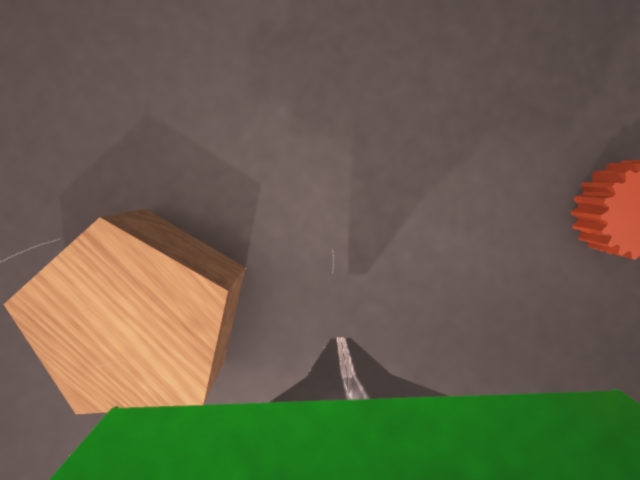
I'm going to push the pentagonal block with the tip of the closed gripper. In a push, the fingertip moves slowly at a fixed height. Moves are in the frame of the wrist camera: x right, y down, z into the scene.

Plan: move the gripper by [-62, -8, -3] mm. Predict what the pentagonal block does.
It slides along with almost no turn.

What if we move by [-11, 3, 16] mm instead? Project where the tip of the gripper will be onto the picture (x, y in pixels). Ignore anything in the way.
[315, 342]

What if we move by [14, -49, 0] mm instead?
[374, 228]
